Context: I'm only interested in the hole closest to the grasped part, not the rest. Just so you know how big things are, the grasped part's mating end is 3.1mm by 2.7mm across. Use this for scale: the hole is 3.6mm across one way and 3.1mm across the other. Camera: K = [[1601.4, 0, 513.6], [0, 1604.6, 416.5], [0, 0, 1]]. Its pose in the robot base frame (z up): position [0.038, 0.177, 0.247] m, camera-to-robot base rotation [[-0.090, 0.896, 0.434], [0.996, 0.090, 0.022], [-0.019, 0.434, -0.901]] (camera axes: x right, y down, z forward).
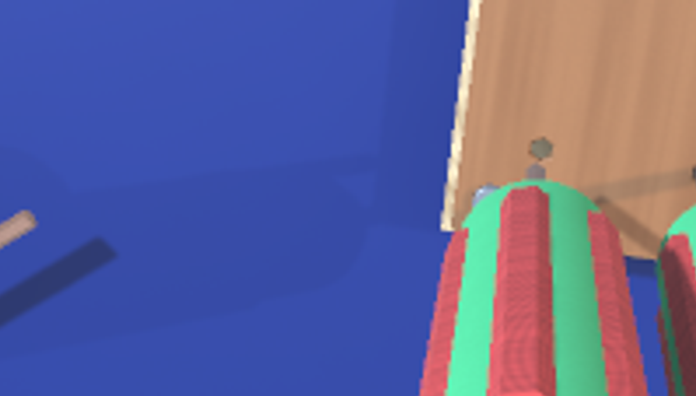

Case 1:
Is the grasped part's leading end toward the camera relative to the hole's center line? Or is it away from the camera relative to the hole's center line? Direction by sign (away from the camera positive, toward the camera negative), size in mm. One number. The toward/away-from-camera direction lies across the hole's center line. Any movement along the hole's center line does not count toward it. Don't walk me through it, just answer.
0.3
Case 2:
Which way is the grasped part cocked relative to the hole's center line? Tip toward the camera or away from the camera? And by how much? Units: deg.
Away, 4°
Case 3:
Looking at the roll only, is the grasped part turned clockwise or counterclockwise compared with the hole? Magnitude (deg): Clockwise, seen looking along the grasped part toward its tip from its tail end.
Unclear from this view: somewhere between 4° clockwise and 37° counterclockwise. A closer look or another angle would help.
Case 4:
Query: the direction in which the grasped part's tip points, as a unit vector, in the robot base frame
[0.06, 0.00, -1.00]
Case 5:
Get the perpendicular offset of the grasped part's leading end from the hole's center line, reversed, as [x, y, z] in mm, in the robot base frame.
[-0.3, 0.8, 0.0]
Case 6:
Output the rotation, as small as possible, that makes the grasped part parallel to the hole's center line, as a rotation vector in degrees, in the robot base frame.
[0, 4, 0]
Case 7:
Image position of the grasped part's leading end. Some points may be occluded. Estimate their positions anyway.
(536,173)
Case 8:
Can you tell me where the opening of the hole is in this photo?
(541,150)
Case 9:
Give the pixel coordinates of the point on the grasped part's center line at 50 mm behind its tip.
(536,274)
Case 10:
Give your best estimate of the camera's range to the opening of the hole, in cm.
24.6 cm
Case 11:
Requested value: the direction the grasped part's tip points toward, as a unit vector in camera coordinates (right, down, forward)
[0.01, -0.38, 0.93]
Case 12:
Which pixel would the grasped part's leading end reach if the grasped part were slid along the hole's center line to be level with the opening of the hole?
(536,152)
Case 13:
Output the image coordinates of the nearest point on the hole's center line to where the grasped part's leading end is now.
(541,171)
